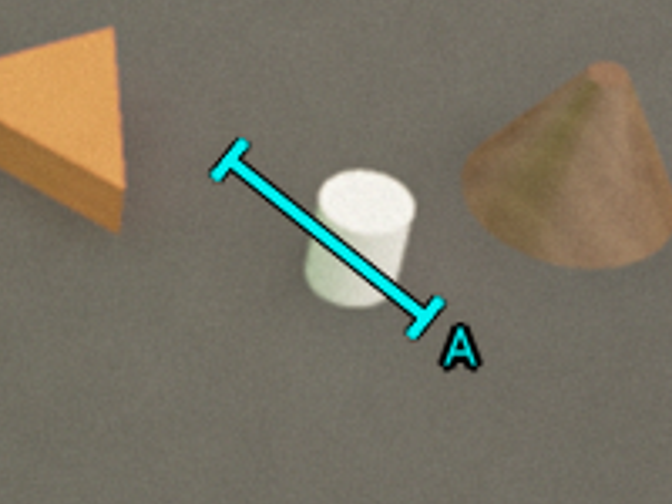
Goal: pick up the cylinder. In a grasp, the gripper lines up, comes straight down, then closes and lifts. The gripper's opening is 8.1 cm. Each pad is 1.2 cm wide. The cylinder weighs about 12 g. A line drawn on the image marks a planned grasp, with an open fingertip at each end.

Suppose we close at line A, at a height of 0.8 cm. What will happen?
It's held firmly, and lifts cleanly.
